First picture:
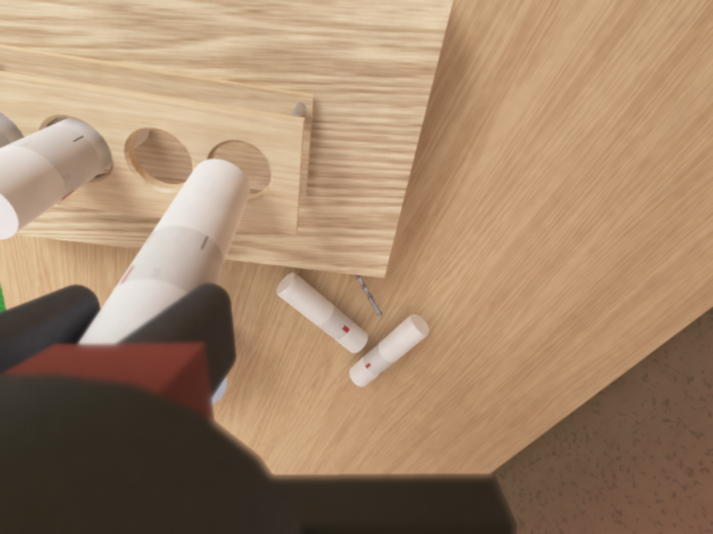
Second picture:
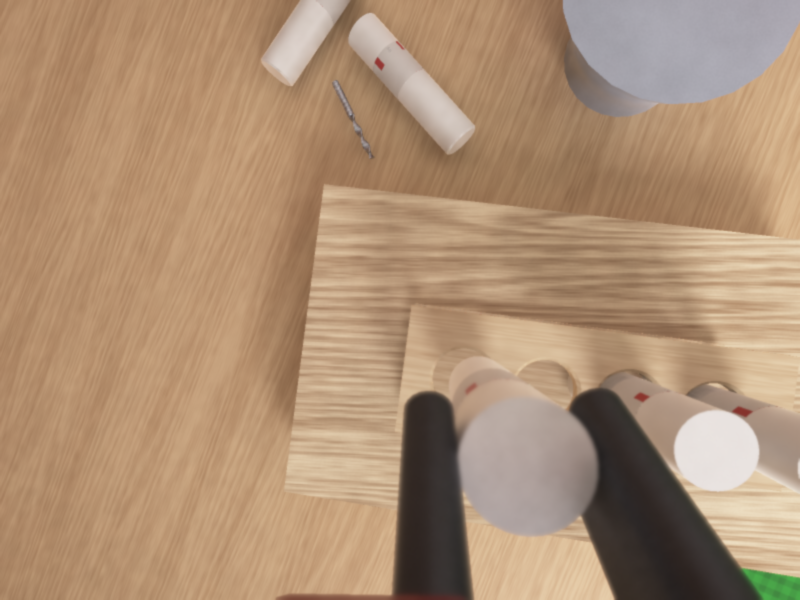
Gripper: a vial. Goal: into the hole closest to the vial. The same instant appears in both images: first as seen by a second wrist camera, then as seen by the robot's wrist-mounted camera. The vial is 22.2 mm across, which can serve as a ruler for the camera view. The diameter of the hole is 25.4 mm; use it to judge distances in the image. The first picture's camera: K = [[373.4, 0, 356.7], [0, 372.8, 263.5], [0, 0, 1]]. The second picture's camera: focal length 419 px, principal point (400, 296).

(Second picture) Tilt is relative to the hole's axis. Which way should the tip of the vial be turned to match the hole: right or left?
Left
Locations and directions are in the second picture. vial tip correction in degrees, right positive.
-2
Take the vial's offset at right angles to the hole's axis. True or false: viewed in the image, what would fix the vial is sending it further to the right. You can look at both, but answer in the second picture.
False
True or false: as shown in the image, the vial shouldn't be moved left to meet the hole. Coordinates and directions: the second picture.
False
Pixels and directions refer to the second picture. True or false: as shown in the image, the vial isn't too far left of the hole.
True
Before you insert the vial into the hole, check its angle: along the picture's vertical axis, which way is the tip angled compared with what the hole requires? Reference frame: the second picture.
Down
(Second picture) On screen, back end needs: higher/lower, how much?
Lower, 4°
